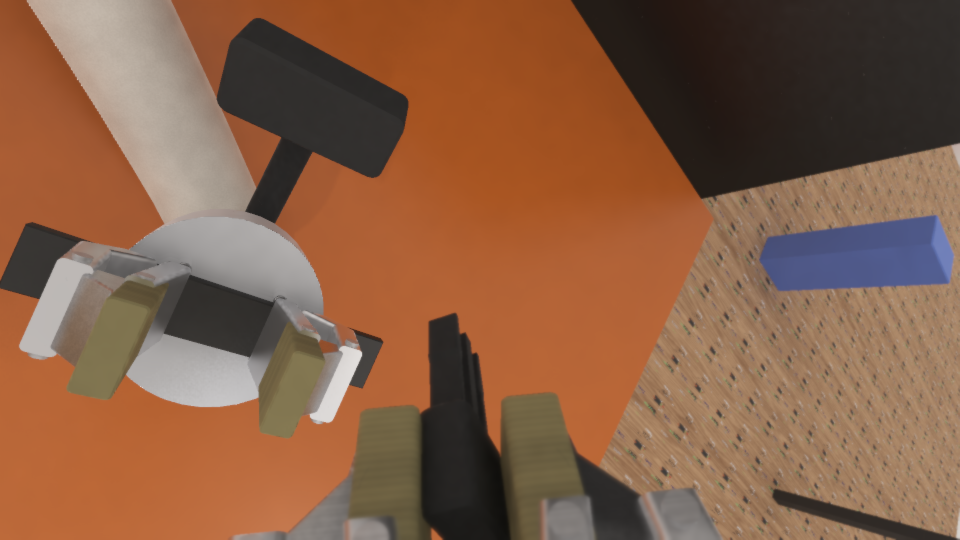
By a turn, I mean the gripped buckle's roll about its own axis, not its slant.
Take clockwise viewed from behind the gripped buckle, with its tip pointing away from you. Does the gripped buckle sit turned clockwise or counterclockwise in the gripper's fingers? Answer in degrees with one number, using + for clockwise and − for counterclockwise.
-18
